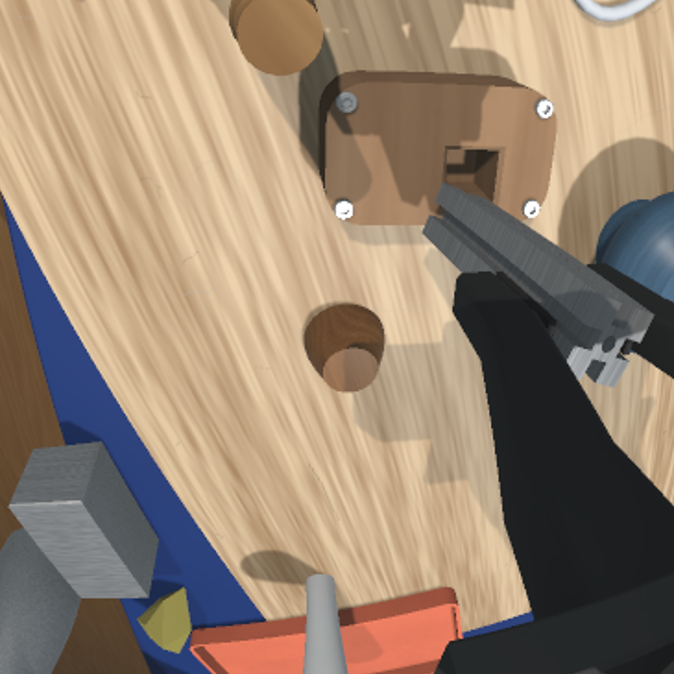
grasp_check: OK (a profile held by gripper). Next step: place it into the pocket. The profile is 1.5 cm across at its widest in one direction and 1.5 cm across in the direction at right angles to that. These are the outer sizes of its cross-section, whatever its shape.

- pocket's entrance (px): [472, 177]
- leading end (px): [454, 215]
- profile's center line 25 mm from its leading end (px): [494, 247]
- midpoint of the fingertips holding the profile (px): [535, 288]
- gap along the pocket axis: 11.8 mm
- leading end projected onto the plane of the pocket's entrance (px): [443, 200]
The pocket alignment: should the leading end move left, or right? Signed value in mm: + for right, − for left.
8.3
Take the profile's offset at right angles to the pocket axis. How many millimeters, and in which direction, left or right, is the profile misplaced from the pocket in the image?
8.3 mm, left
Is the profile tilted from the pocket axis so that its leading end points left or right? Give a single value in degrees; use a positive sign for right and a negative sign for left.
-5
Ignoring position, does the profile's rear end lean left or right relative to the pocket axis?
right
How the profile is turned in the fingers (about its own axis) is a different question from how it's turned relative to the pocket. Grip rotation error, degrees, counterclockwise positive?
-20°
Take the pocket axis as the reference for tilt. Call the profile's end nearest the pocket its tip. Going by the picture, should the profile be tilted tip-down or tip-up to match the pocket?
tip-up
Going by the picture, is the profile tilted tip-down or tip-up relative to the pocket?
tip-down
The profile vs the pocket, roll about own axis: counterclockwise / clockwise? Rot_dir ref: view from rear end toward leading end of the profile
clockwise
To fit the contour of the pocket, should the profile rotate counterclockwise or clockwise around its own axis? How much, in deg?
20 deg counterclockwise
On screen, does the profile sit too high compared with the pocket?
No
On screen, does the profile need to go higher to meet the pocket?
Yes
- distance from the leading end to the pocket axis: 11.2 mm
